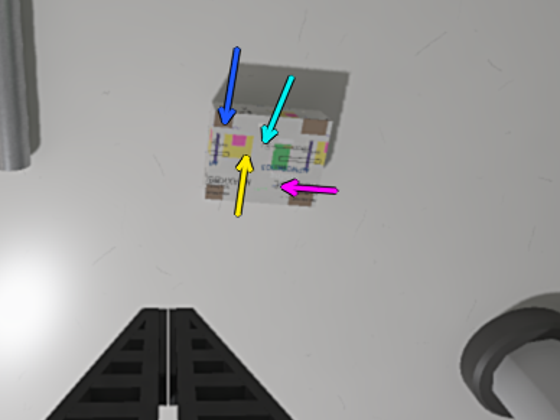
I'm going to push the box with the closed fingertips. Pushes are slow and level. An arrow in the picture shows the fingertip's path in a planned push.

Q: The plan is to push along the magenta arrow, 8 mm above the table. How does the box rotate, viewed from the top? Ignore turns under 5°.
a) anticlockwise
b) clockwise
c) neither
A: b
